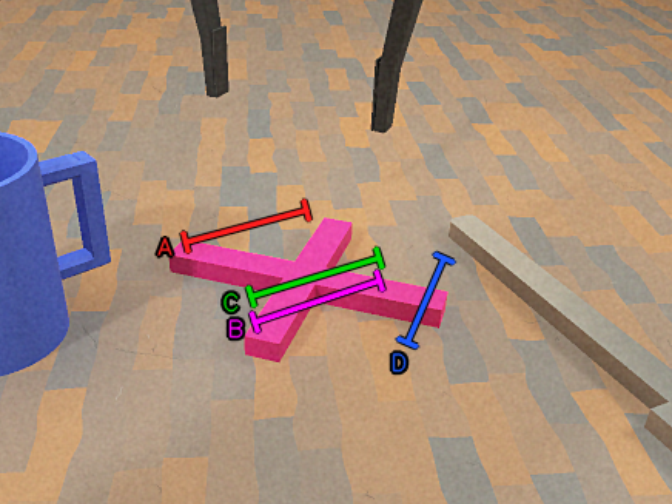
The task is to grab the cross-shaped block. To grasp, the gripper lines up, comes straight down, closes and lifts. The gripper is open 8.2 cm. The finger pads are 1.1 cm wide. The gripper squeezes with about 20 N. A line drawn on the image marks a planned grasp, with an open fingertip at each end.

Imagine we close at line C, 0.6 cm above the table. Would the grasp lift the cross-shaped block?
Yes
